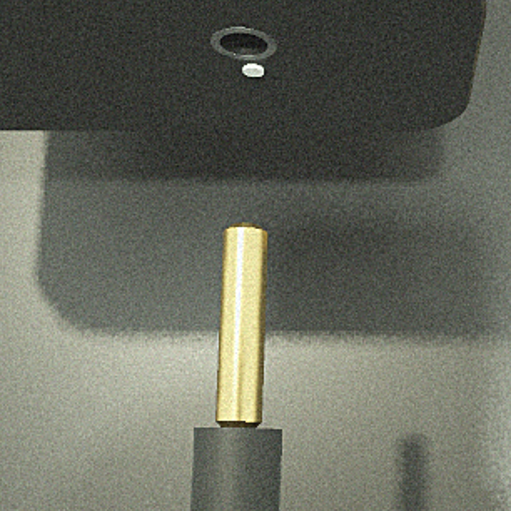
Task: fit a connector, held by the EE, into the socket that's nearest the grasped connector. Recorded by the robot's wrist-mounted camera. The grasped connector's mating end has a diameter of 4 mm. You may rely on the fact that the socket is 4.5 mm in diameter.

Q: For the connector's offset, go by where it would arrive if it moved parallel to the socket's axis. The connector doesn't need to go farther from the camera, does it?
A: Yes, it does.

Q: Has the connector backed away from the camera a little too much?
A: No

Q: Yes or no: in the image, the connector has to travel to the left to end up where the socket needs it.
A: Yes

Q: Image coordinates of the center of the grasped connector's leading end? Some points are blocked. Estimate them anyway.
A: (246, 226)

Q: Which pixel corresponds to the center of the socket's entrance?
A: (243, 44)

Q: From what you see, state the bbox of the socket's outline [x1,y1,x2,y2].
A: [219, 32, 267, 55]

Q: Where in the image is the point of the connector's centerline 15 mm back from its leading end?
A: (239, 394)

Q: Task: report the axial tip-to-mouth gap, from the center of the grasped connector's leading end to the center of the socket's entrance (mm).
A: 18 mm

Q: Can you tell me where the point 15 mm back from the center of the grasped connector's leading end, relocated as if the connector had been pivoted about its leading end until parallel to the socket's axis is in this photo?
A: (239, 394)

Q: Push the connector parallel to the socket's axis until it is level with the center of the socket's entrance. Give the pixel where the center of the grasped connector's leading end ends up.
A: (253, 40)
